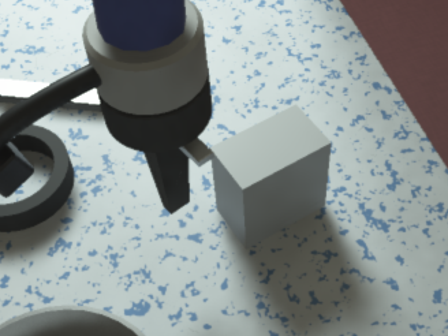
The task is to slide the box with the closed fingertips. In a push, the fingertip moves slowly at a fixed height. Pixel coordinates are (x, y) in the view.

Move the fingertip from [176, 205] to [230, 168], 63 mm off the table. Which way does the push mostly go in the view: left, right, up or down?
right

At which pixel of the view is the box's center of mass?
[270, 178]

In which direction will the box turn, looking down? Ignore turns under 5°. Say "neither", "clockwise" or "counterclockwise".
clockwise
